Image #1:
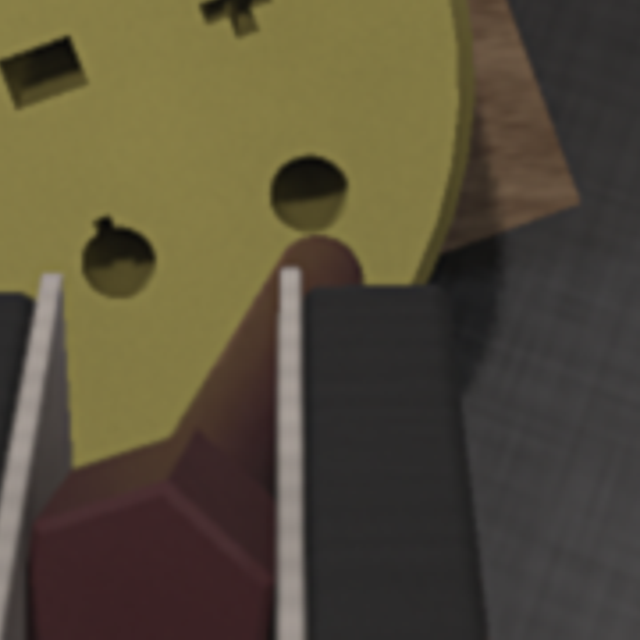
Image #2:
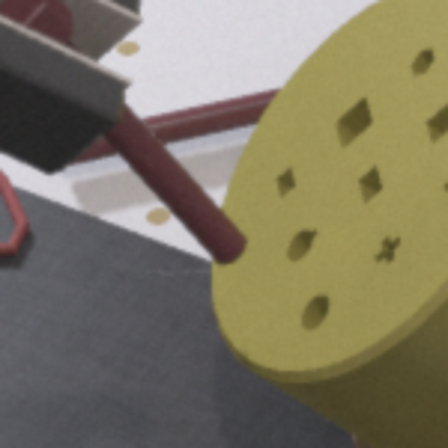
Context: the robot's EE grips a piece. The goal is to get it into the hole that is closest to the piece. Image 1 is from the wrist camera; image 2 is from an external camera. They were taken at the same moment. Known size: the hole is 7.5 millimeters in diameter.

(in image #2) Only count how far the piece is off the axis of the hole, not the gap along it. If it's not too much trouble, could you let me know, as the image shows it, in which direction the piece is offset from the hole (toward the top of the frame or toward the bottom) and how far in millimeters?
Toward the top of the frame, 1.0 mm
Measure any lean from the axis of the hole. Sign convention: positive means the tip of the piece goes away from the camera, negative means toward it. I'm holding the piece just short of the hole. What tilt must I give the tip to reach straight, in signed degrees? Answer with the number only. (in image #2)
-1.5
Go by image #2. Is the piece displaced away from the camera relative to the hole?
No
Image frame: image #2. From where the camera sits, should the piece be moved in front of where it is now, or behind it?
behind
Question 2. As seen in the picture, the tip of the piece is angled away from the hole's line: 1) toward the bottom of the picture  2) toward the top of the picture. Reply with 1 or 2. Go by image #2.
1
